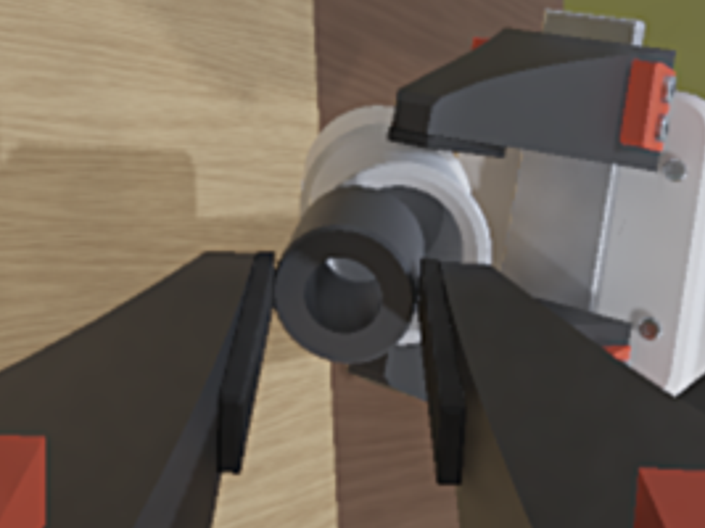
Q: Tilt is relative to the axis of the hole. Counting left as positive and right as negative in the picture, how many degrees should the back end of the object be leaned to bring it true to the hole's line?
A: -9°
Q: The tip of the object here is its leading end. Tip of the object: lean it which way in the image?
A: Left
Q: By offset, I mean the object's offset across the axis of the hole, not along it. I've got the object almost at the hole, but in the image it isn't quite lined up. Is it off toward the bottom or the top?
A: top
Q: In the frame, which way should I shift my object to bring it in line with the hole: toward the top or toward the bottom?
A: bottom
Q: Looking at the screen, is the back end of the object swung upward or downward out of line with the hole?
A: downward
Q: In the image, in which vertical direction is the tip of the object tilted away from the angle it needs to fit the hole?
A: Up
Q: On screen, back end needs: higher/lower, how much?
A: Higher, 6°
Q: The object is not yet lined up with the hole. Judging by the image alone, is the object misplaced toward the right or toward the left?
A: Toward the left
